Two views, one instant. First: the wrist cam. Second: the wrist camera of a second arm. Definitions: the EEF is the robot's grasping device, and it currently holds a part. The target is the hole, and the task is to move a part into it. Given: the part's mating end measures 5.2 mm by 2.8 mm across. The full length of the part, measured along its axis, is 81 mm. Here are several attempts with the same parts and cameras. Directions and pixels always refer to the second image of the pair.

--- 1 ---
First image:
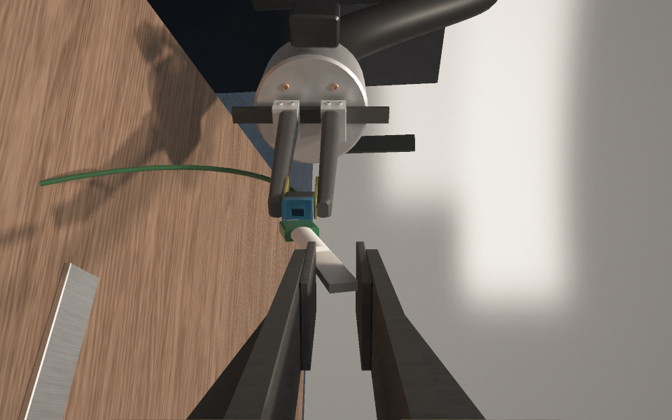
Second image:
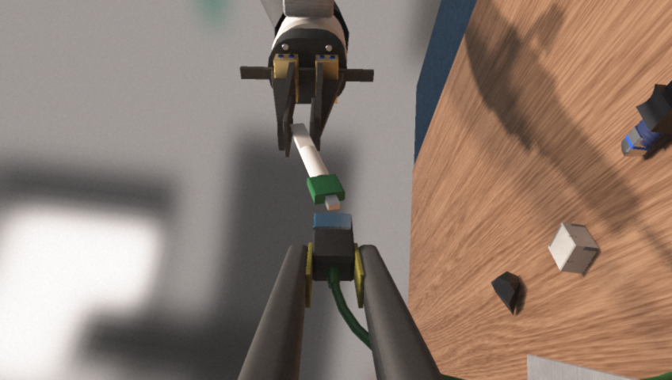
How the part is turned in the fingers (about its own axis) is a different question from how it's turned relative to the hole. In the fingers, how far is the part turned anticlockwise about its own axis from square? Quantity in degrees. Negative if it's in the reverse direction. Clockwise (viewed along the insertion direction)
0
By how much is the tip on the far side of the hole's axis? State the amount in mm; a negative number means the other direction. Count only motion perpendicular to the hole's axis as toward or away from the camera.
1.4
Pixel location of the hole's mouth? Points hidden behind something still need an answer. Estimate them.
(332, 225)
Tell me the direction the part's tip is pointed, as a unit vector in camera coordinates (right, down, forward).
[0.28, 0.56, -0.78]

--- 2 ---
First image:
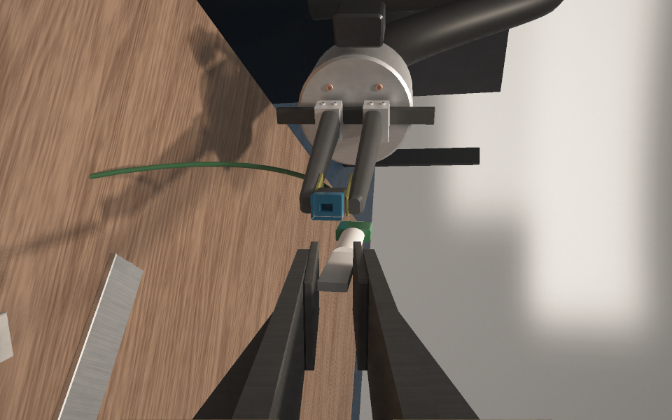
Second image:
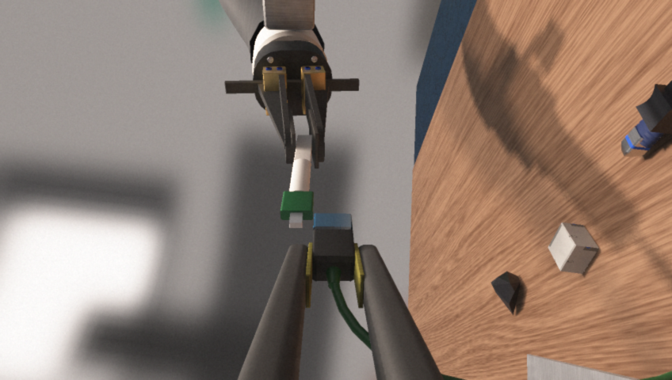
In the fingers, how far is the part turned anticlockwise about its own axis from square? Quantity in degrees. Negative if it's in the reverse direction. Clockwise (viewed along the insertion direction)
0
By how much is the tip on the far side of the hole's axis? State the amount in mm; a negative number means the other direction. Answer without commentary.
6.3
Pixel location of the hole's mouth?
(332, 225)
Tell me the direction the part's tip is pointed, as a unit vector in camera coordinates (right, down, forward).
[0.02, 0.56, -0.83]
